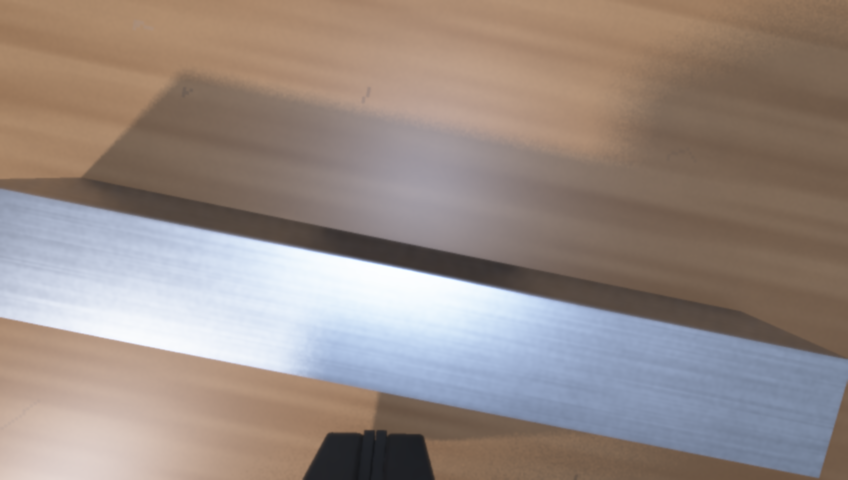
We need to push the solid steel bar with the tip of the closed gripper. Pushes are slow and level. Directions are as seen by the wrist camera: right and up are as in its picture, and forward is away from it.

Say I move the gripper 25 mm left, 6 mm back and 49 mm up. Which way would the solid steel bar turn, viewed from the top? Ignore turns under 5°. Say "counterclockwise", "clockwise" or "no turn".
clockwise

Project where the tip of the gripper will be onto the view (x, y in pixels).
[224, 178]

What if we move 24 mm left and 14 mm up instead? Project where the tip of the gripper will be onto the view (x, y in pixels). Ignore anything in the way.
[241, 381]

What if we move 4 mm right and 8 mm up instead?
[398, 414]

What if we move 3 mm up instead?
[376, 440]
